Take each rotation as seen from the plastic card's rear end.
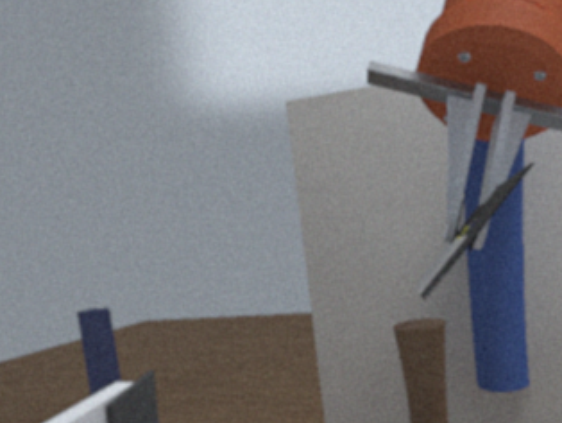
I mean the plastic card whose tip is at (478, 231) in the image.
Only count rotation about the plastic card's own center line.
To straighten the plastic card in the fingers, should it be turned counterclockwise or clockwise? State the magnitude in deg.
clockwise, 25 degrees
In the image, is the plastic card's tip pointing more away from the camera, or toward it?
toward
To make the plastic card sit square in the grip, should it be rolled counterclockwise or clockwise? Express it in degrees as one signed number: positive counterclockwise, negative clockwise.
-25
